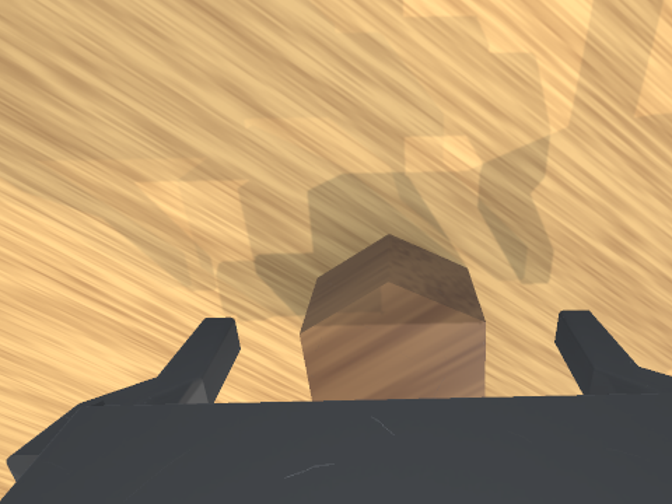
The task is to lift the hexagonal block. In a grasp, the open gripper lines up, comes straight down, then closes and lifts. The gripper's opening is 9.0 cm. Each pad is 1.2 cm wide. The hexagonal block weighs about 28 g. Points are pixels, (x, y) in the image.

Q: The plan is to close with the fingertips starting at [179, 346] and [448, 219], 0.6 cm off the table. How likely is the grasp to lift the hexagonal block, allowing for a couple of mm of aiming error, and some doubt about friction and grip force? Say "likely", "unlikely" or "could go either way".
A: unlikely
